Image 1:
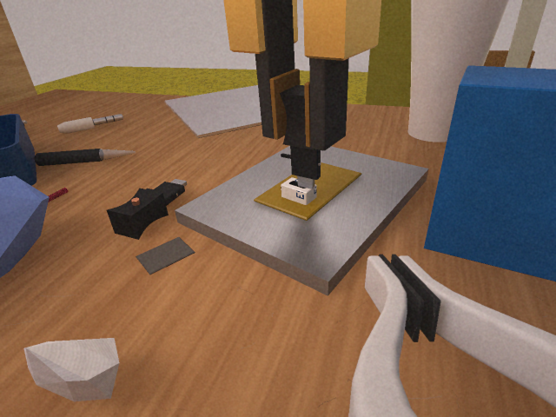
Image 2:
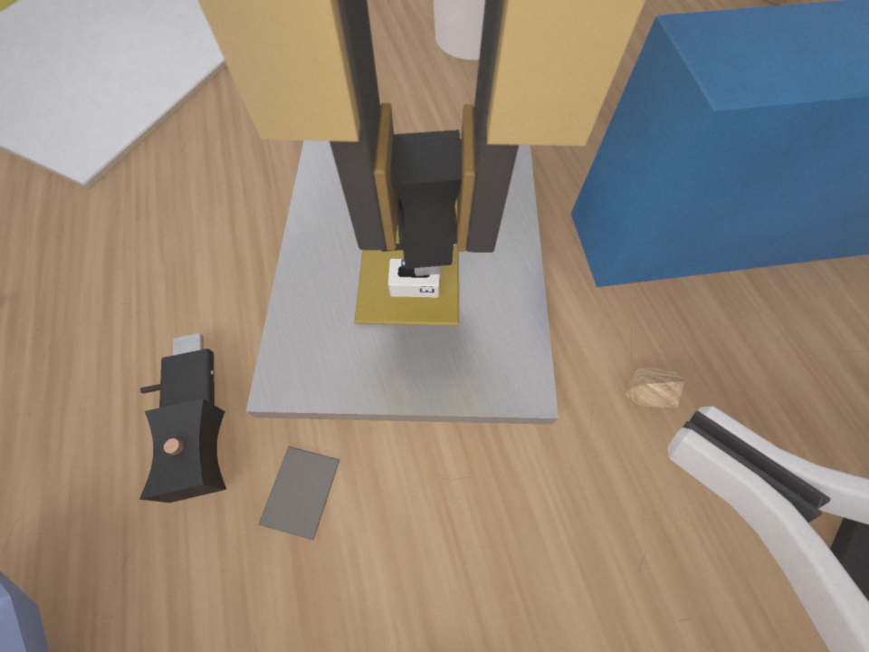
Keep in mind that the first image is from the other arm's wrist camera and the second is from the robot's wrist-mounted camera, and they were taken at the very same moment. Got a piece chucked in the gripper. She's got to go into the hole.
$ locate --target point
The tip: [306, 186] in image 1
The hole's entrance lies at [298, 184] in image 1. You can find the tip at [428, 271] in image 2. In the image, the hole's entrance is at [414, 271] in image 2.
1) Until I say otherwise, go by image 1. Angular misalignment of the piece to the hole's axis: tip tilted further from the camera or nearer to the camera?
Further

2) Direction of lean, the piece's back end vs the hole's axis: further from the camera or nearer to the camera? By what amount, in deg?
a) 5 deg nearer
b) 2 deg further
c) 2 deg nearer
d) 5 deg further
c
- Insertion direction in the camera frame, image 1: [0.05, 0.85, 0.53]
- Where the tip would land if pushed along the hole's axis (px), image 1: [306, 186]

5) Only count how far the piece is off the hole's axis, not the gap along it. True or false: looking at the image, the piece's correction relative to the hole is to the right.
False

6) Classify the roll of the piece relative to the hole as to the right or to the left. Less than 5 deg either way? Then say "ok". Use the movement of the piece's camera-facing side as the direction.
Right
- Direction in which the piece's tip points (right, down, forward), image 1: [0.07, 0.83, 0.55]

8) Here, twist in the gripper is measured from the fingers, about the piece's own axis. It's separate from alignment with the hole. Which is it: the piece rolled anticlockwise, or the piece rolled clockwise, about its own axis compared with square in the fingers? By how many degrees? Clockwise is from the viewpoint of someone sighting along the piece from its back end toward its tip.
7 deg anticlockwise
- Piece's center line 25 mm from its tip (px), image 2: [427, 229]
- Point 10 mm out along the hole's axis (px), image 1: [298, 168]

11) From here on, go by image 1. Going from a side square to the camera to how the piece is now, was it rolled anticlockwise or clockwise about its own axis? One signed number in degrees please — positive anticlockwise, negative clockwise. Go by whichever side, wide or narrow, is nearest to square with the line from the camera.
-27
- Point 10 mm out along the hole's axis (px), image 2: [413, 255]
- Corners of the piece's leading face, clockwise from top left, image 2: [415, 269], [440, 266], [441, 273], [415, 276]

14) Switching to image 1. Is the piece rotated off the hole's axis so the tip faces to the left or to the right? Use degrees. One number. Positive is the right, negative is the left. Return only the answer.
1
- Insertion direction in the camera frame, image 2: [0.00, 0.43, 0.90]

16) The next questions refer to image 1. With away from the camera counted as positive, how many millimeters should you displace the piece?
2.8 mm
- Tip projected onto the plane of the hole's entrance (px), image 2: [428, 271]
